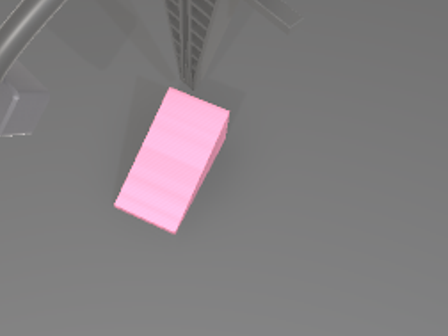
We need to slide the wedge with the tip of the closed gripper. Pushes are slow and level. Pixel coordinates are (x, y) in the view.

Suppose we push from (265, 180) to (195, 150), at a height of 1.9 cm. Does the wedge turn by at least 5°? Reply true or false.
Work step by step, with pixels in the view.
In the view, it goes mostly left.
The center of mass is at (179, 150). Projected to the push's height, it's at (179, 143).
The push's line passes through the center of mass.
Pushing left, through the center of mass, slides it with almost no turn.
Answer: false
